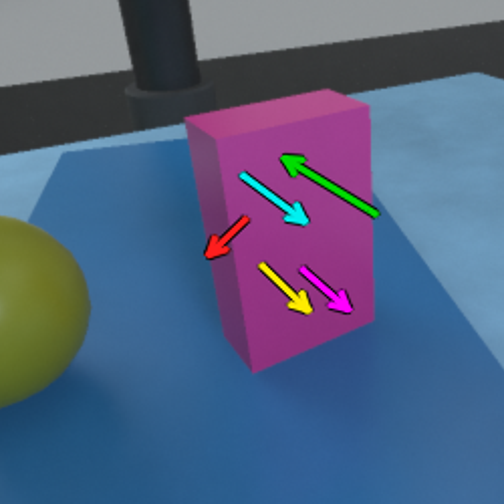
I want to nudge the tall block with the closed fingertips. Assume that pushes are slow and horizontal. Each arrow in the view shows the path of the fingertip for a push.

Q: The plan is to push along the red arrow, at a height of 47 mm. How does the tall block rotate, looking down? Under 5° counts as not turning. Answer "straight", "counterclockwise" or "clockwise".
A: counterclockwise
